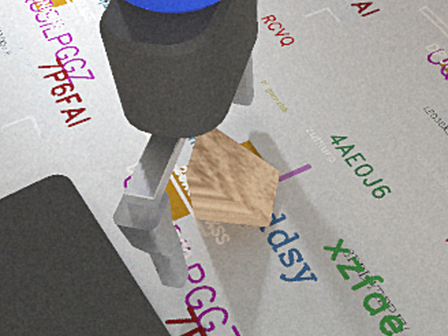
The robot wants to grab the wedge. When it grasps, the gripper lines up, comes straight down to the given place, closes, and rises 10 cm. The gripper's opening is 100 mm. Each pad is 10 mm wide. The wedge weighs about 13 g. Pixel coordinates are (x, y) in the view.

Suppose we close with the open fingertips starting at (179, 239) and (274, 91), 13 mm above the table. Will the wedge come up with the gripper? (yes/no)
yes
